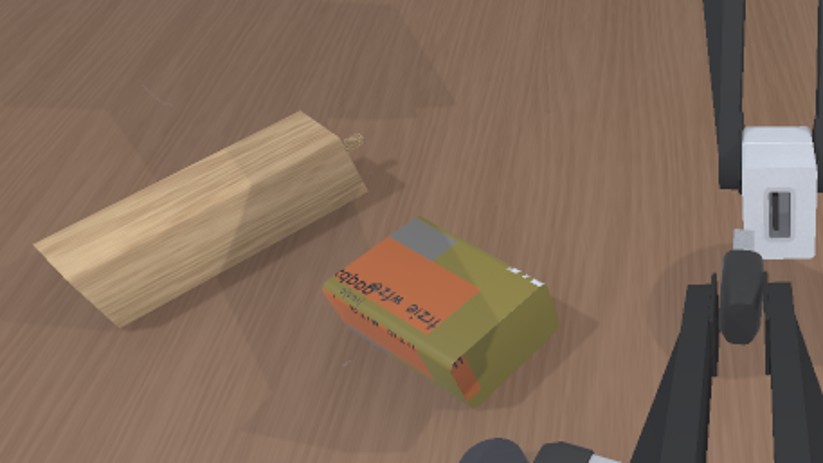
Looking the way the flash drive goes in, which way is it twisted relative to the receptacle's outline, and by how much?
Clockwise, 7°
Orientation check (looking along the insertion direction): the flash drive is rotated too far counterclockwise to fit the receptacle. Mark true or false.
False
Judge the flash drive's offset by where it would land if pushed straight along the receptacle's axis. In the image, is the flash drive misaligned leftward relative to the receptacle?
Yes
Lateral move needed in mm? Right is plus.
9.1 mm
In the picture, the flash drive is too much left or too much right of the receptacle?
Too much left
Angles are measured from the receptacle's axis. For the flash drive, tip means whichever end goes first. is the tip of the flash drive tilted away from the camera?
yes
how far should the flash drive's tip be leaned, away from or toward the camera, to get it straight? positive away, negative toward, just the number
-4°
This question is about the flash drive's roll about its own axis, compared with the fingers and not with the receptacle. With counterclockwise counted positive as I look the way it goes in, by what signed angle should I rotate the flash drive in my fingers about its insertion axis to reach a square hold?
7°
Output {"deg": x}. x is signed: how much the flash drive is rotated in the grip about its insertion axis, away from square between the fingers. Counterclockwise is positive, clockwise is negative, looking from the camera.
{"deg": -7}
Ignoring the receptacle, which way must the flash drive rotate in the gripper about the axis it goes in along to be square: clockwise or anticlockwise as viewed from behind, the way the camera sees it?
anticlockwise
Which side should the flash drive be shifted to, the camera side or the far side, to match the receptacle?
The camera side, 5.7 mm.
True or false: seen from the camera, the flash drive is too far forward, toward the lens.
False
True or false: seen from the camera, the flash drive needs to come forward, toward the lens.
True
